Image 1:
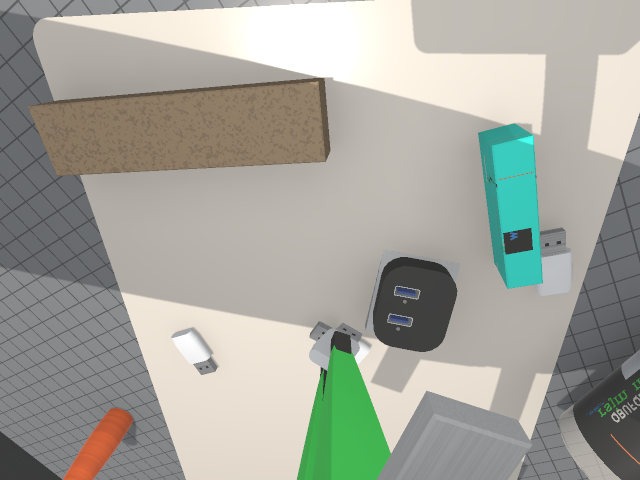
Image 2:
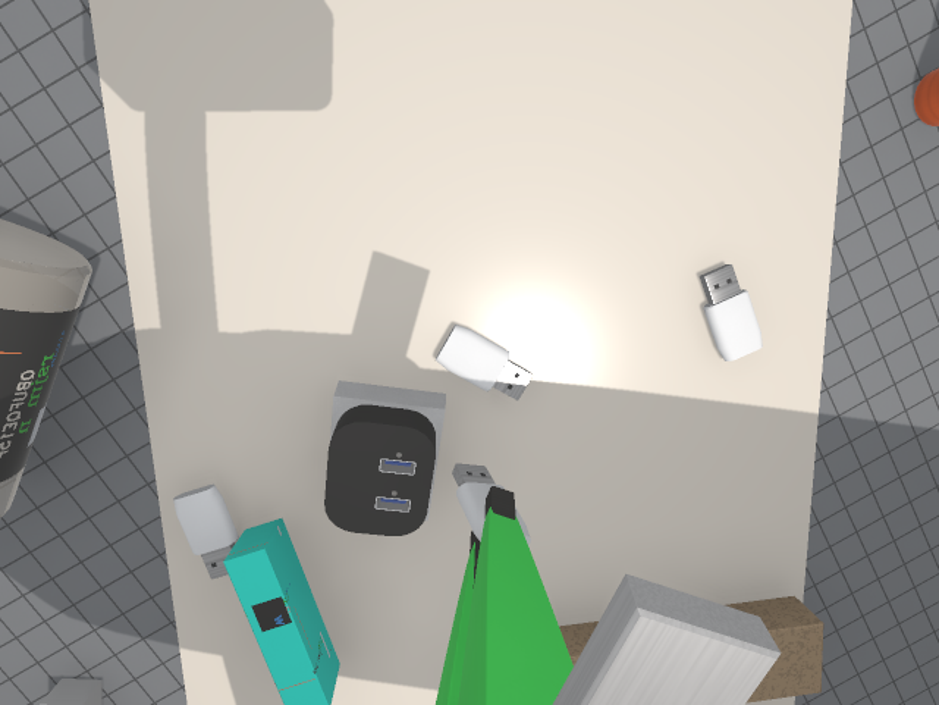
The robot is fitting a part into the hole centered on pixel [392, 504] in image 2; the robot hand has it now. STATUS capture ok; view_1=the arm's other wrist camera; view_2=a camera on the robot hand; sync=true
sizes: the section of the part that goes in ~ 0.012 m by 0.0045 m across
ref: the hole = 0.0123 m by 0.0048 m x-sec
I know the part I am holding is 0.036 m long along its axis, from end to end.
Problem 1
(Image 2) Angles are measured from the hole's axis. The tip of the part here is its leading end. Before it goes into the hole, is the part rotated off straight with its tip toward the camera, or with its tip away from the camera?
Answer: It's rotated with its tip toward the camera.
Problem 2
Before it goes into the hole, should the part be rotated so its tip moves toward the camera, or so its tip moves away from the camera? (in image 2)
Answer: It should be rotated so its tip moves away from the camera.
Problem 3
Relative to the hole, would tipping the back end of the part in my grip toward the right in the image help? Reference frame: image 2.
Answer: No
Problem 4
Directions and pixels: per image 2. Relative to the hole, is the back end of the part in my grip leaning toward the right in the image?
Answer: Yes
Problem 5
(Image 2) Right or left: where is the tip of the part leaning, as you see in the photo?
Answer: left
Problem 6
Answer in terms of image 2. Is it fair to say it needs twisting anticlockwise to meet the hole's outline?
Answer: Yes
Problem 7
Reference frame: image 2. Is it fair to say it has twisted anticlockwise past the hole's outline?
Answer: No
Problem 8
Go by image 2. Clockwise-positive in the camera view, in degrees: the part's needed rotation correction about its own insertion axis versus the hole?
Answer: -11°
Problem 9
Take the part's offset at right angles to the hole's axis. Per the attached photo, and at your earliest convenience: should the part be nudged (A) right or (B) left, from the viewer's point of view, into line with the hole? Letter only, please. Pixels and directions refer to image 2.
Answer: B
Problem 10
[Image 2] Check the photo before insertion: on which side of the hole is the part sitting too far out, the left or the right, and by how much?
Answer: The right, 26.9 mm
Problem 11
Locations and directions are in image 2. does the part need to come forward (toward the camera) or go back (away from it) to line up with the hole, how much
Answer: back, 21.7 mm
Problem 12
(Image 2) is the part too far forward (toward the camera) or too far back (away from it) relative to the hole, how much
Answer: too far forward, 21.7 mm
